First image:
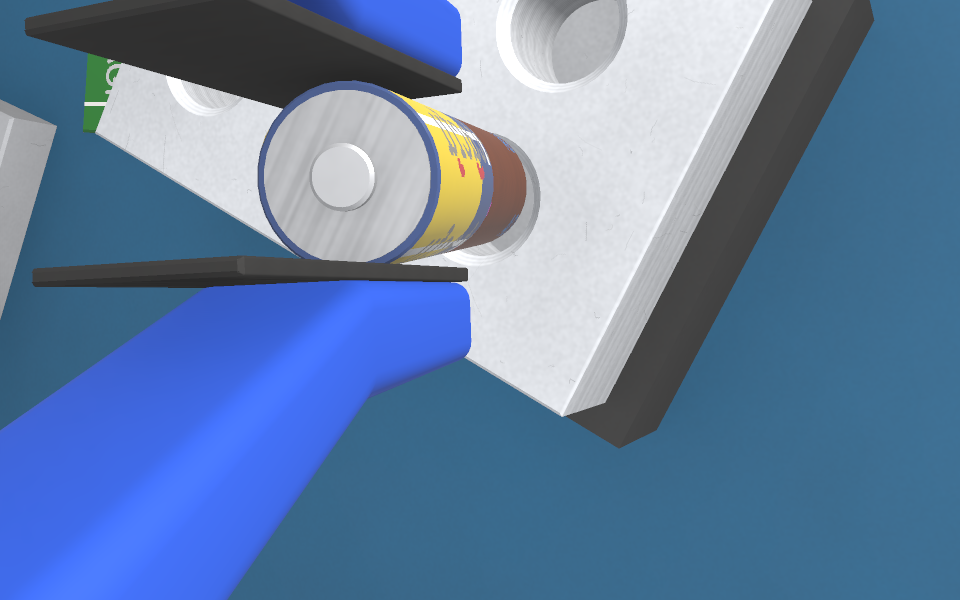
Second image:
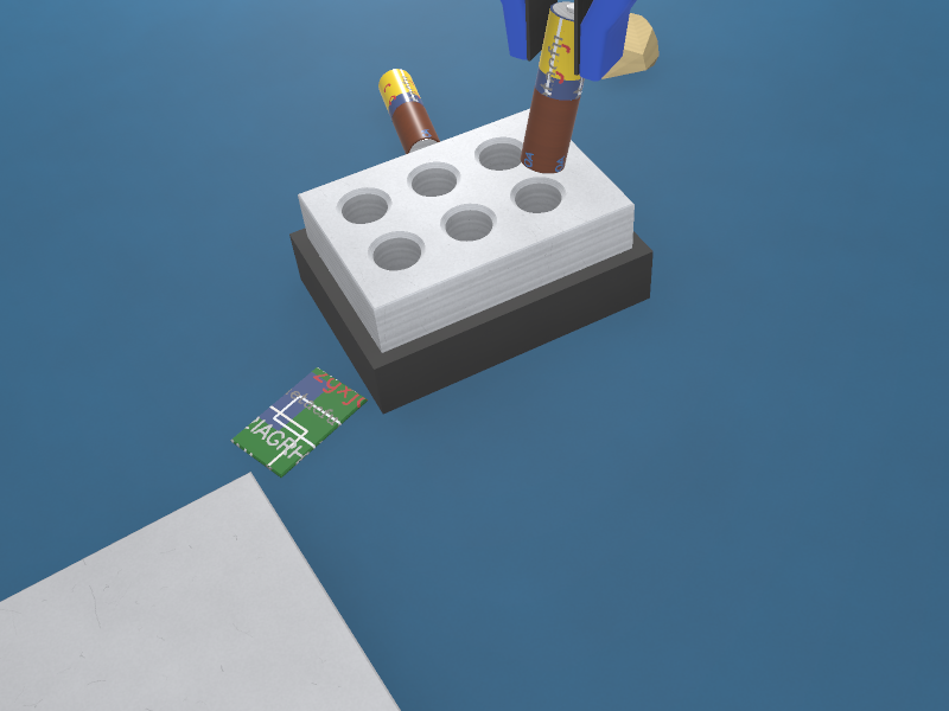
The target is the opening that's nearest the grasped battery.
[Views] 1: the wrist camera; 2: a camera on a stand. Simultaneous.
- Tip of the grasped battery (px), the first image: [469, 187]
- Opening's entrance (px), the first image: [477, 199]
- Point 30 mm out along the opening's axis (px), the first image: [360, 175]
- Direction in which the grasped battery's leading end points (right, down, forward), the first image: [0.17, -0.09, 0.98]
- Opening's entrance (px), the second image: [538, 194]
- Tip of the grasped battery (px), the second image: [542, 162]
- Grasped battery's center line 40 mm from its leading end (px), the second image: [567, 43]
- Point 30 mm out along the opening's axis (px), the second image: [535, 117]
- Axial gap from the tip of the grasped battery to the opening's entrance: 10.2 mm
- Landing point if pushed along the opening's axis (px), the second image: [543, 188]
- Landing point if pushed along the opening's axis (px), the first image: [502, 194]
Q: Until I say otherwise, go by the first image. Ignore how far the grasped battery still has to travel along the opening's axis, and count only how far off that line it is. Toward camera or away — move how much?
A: 3.4 mm away from the camera.
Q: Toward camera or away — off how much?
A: 3.4 mm toward the camera.
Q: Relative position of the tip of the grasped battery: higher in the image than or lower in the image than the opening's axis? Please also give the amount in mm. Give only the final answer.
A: Higher, 1.2 mm
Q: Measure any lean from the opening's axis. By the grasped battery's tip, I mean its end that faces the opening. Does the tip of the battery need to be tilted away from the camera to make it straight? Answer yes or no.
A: no
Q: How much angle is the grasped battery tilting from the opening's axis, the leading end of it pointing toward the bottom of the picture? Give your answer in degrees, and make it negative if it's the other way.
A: -2
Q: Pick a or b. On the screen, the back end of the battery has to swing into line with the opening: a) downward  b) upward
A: b
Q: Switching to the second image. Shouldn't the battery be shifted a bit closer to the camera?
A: Yes
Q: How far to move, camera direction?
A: 3.2 mm toward the camera.
